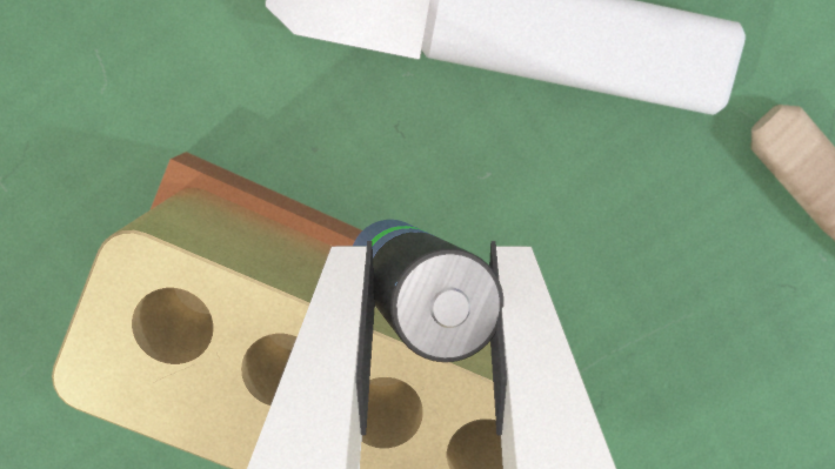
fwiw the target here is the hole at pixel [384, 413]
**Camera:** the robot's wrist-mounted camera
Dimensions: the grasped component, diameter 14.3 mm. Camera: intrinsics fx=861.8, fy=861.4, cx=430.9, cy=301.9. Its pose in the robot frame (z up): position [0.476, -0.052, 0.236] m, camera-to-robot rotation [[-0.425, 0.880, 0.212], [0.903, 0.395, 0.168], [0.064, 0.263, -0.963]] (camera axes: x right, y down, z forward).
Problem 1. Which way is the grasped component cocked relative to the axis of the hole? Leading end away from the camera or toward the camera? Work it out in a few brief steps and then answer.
Leading end at (389, 259)
50 mm back along its center line: (448, 306)
If it were straight, that would be at (397, 346)
The difference has a component of 35.7 px toward the camera
At about 7.78 px/mm, that's 35.7 / 7.78 = 4.6 mm
Its rear end leans asin(4.6 / 50) = 5° that way, so its leading end points away from the camera
=> Away

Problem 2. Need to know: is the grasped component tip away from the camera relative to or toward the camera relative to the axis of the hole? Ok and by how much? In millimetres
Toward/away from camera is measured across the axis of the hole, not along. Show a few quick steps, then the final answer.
Leading end at (389, 259), hole at (384, 413)
Gap along the axis ≈ 8.0 mm
Pushed straight in, it lands at (389, 250)
Its miss has a component of 162.6 px toward the camera
Scale that way ≈ 4.95 px/mm
Offset = 162.6 / 4.95 = 32.8 mm
=> Toward, 32.8 mm

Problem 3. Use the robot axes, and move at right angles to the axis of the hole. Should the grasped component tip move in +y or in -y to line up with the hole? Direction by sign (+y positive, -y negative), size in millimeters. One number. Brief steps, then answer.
Move right ≈ -2.4 mm, along [-0.45, 0.89, 0.00]
Move away from the camera ≈ 32.8 mm, along [0.89, 0.45, 0.00]
y: -2.4 × 0.89 + 32.8 × 0.45 = 12.6 mm
=> 12.6

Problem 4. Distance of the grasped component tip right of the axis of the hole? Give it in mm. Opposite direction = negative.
2.4

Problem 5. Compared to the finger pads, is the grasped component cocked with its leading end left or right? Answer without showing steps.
Left

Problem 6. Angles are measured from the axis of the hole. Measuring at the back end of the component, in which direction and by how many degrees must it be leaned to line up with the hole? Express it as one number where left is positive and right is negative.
+8°

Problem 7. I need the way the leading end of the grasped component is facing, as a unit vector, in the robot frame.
[0.14, -0.08, -0.99]

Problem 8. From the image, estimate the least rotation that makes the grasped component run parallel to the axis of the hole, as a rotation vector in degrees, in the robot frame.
[4, 8, 0]

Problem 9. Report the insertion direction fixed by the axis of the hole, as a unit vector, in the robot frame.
[0.00, 0.00, -1.00]

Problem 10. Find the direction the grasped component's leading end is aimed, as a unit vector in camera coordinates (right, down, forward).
[-0.19, -0.17, 0.97]

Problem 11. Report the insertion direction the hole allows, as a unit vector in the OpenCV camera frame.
[-0.06, -0.26, 0.96]

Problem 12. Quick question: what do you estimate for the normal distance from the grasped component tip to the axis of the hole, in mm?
32.9 mm
